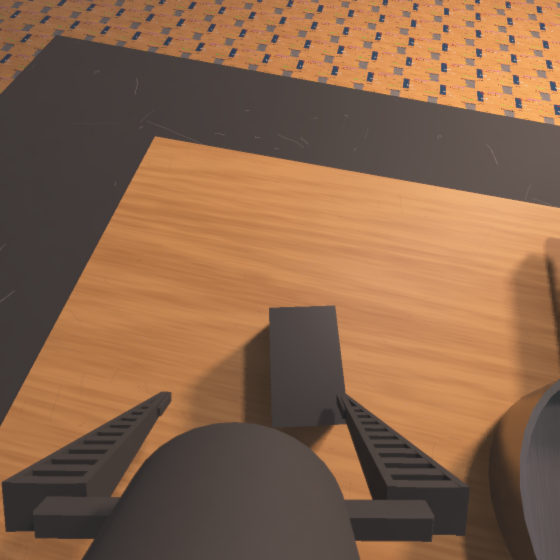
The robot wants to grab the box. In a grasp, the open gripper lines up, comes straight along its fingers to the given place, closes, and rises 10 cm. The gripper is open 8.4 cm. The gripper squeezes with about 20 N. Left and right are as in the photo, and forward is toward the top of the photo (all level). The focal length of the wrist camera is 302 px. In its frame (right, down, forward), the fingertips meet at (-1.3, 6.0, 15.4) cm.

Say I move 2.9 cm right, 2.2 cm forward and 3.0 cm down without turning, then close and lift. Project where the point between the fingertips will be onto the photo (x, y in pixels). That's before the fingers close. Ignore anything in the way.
(304, 362)

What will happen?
It's held firmly, and lifts cleanly.

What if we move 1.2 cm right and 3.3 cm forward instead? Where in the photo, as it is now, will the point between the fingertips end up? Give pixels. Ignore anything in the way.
(278, 333)

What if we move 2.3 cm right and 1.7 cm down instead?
(296, 398)
